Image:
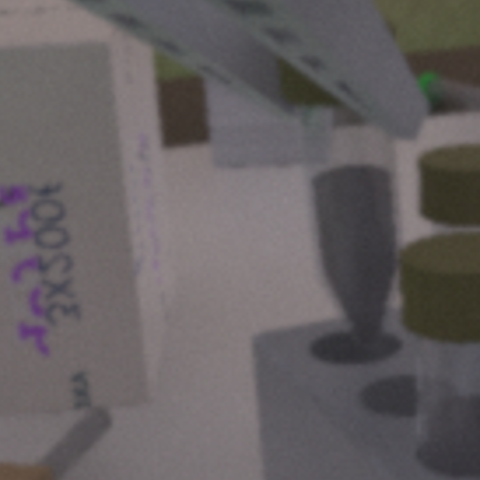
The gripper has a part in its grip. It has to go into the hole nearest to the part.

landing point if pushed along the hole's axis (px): x=369, y=344
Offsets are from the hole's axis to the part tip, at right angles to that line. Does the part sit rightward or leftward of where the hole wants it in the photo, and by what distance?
Rightward, 2.2 mm
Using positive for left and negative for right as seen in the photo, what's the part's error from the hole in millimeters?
-2.2 mm
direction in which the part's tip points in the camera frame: [0.09, 0.91, 0.41]
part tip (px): x=369, y=343
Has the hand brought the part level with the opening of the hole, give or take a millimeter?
yes
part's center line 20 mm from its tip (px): x=356, y=227
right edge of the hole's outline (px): x=402, y=344
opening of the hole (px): x=355, y=346
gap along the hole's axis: 0.3 mm
